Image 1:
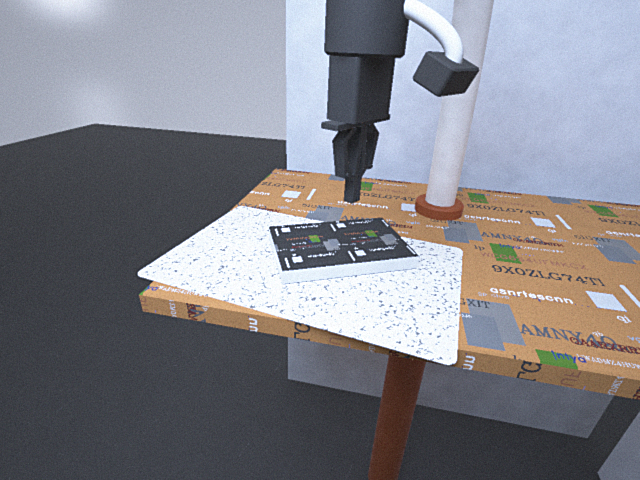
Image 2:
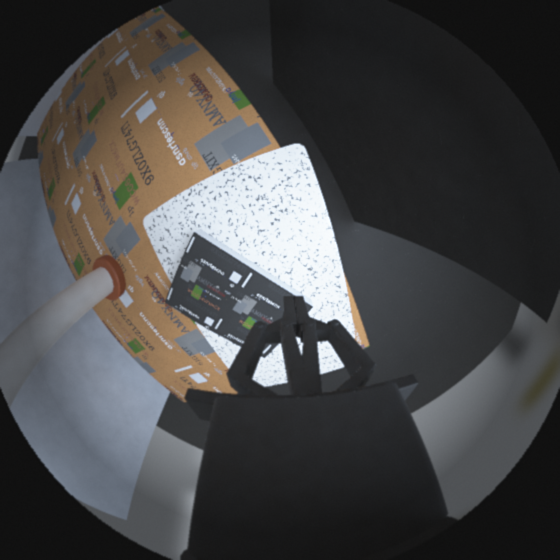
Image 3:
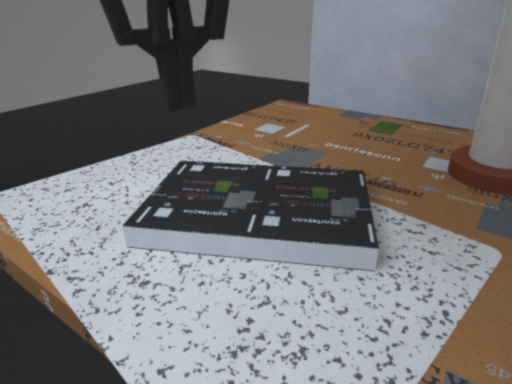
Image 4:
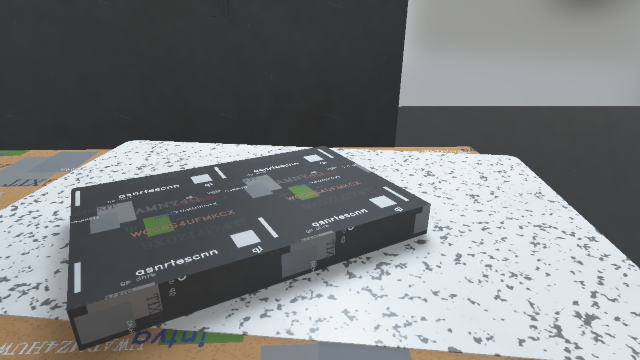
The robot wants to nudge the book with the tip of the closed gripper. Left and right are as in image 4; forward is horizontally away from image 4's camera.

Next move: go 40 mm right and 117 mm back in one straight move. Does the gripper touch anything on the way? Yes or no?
No
